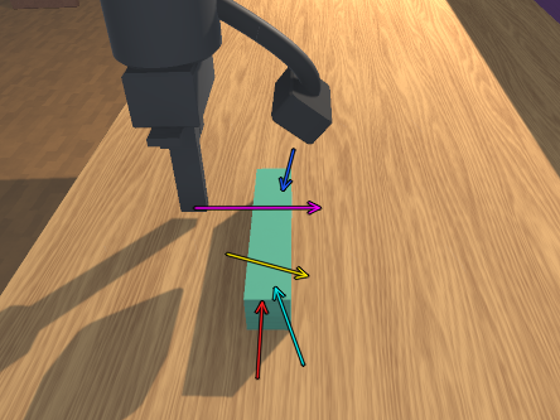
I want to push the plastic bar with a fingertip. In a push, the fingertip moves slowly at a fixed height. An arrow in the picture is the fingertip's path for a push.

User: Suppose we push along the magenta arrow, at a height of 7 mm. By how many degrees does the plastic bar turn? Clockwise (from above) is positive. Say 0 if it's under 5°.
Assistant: 39
